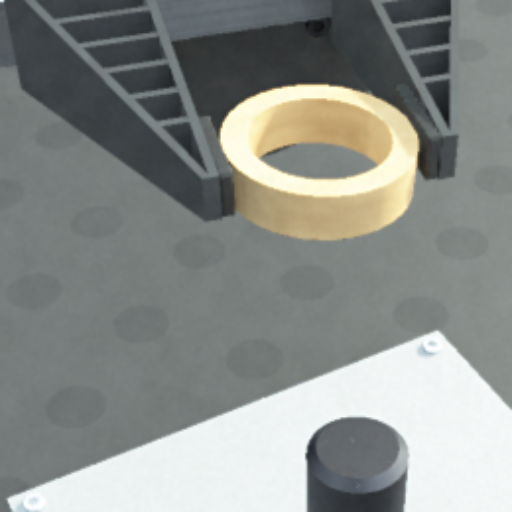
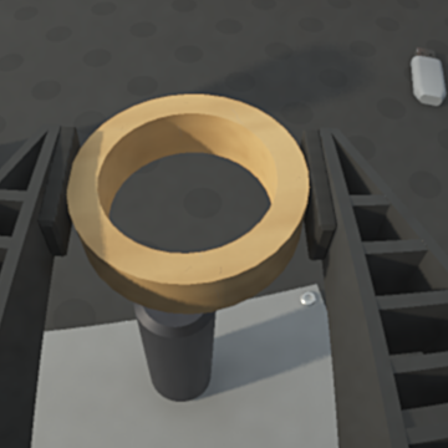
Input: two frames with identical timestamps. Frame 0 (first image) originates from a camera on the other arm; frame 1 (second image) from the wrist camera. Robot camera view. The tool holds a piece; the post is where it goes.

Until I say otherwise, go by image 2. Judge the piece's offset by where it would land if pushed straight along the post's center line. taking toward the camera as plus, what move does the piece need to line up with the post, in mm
-13.3 mm

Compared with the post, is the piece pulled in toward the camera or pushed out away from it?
Pulled in

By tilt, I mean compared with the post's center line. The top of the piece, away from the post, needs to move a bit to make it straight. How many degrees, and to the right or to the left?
3° to the right

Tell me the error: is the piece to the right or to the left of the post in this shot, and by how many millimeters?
To the right, 3.4 millimeters
